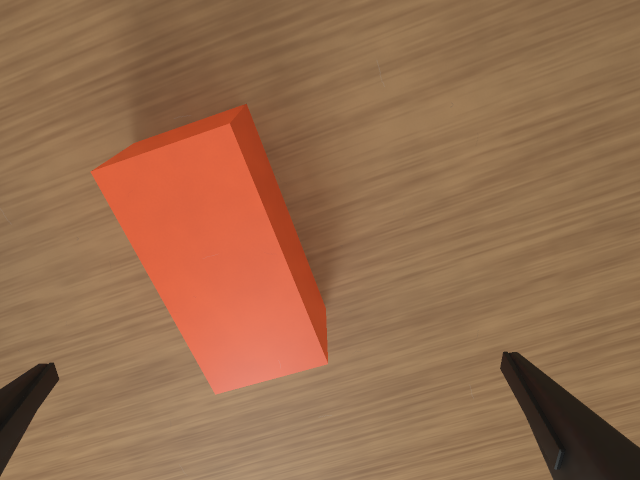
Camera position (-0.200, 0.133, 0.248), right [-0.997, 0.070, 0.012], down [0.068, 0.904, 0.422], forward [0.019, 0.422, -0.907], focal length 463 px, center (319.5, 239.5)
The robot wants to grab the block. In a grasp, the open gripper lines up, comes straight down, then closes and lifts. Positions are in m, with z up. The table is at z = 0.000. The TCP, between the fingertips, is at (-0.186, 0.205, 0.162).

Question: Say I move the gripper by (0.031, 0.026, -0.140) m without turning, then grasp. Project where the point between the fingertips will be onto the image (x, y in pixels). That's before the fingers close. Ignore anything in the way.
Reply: (245, 231)

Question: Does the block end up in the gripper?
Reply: Yes.

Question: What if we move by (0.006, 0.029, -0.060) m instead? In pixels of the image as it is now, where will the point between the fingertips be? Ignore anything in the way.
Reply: (281, 319)

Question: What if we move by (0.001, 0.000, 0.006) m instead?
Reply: (271, 384)

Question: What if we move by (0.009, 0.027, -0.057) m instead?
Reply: (273, 322)

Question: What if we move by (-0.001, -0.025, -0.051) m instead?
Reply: (284, 192)

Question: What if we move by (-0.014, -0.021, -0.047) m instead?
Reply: (326, 206)

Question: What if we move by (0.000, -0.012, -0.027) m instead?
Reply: (281, 263)
